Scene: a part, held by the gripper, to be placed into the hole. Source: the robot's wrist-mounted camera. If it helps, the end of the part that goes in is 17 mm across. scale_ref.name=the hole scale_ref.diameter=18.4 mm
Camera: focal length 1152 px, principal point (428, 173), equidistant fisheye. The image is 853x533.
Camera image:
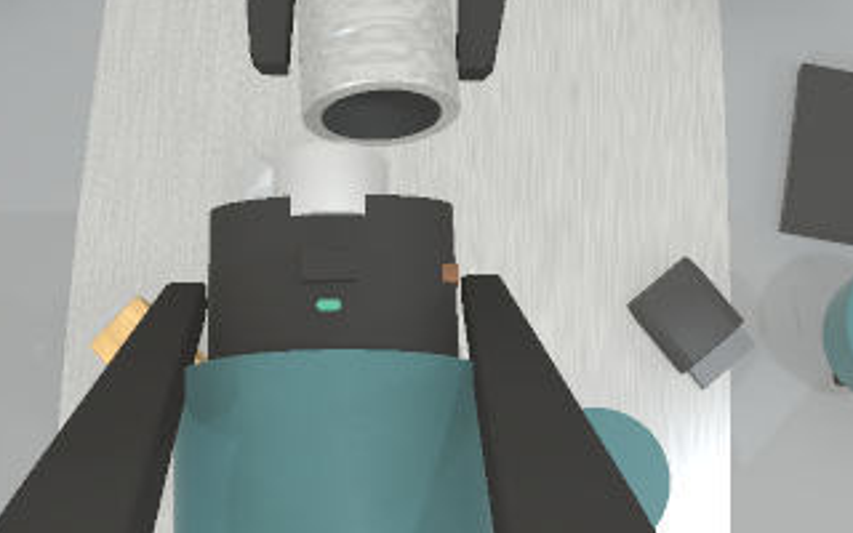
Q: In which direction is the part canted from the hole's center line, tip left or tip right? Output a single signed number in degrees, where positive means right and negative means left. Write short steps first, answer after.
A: Tip at (330, 162)
50 mm back along its center line: (335, 503)
If it were straight, that would be at (349, 501)
The difference has a component of 14.5 px left
At about 7.3 px/mm, that's 14.5 / 7.3 = 2.0 mm
Its back end leans asin(2.0 / 50) = 2° that way, so its tip points right
Answer: 2
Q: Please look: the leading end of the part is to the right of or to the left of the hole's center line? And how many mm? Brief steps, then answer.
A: Tip at (330, 162), hole at (381, 116)
Gap along the axis ≈ 7.2 mm
Pushed straight in, it lands at (328, 118)
Its miss has a component of 53.5 px left
Scale that way ≈ 6.62 px/mm
Offset = 53.5 / 6.62 = 8.1 mm
Answer: 8.1 mm left
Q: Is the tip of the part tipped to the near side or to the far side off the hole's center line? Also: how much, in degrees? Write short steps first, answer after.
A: If it were straight, the part would be seen about 68° from end-on
It's seen about 70° from end-on
Its back end leans 70 - 68 = 2° to the far side, so its tip points to the near side
Answer: 2 deg to the near side
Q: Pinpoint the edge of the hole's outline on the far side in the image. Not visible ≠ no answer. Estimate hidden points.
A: (381, 140)
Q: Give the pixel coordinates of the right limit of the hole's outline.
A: (441, 112)
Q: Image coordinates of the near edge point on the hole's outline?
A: (381, 89)
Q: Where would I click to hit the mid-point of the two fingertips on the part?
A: (333, 292)
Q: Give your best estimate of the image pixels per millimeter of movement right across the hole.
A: 6.6
